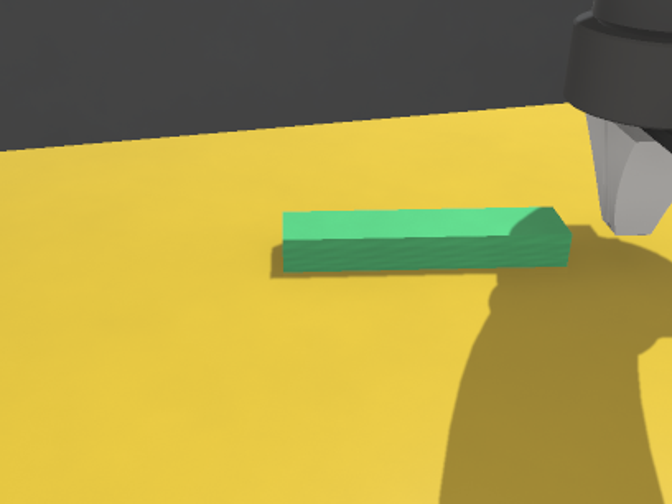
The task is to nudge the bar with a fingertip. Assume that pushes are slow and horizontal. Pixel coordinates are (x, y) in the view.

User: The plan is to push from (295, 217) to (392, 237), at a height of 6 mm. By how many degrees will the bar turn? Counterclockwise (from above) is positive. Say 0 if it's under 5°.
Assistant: 13
